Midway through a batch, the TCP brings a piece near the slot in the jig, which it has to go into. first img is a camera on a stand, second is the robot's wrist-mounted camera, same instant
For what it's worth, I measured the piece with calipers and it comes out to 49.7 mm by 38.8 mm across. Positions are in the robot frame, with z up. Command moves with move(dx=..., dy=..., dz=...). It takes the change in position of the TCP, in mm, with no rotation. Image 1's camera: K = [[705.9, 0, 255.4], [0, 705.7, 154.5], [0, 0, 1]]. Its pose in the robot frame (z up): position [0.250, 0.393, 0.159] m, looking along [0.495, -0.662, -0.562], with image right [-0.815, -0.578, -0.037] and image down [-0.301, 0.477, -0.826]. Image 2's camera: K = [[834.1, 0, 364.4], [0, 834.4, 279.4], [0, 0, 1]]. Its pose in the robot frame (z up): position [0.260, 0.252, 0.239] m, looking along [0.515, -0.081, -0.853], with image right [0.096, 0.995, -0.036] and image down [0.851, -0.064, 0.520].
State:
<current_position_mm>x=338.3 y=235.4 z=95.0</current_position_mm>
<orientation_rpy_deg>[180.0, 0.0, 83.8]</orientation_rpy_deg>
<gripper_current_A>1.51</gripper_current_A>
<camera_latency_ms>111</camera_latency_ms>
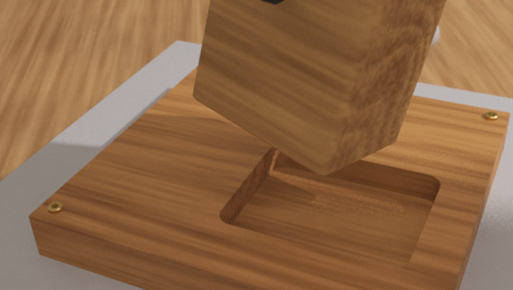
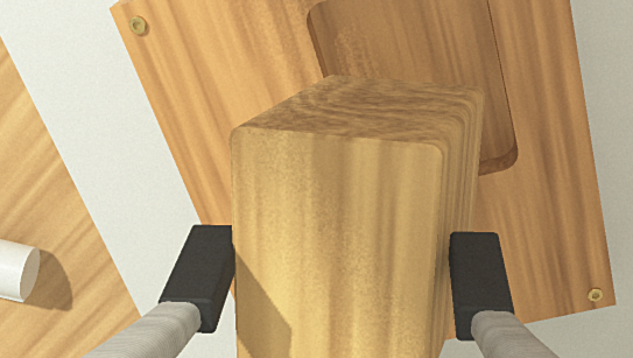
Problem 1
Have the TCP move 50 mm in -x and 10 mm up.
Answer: move(dx=-50.0, dy=0.0, dz=10.0)
